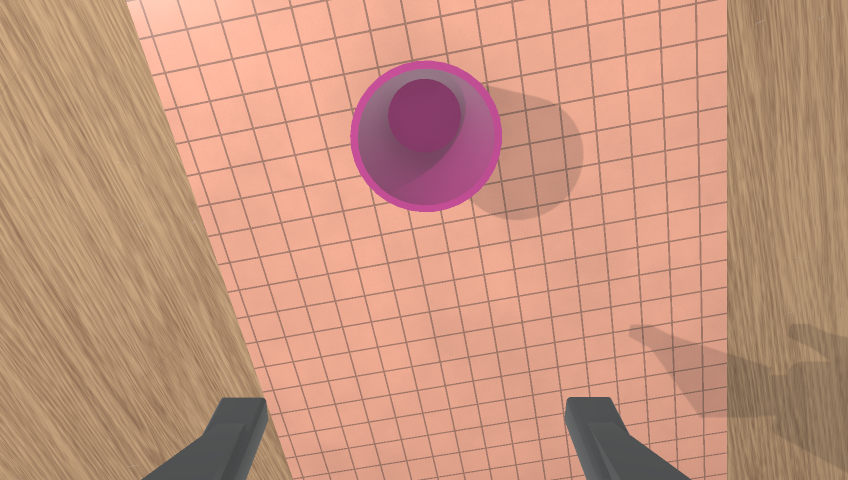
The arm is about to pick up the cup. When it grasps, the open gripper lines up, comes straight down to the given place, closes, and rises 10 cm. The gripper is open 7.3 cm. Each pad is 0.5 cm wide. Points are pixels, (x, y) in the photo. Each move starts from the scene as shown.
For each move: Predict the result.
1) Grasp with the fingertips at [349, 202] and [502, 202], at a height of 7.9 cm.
The fingers miss it, and close on air.
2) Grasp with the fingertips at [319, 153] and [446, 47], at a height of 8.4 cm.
The fingers miss it, and close on air.
